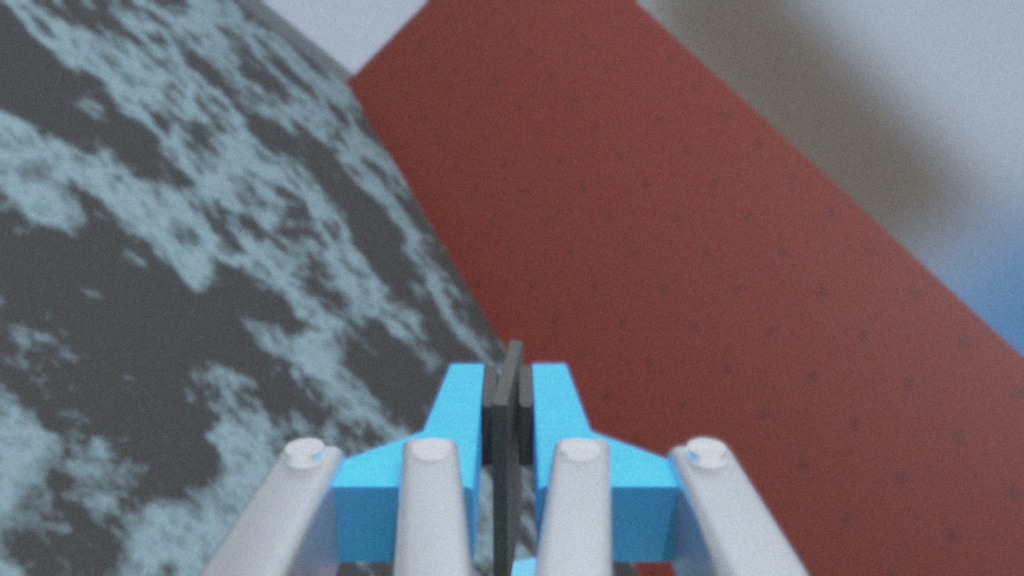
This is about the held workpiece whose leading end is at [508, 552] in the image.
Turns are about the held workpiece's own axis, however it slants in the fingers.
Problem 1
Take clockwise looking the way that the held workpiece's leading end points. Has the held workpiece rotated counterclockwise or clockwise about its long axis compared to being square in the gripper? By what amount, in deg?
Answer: clockwise, 5°

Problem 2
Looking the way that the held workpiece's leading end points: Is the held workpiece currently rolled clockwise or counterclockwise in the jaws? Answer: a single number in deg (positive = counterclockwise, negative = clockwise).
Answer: -5

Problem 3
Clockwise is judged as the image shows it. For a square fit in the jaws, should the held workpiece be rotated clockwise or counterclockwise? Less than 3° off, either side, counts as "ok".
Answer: counterclockwise

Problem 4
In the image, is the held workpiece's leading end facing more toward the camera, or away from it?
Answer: away
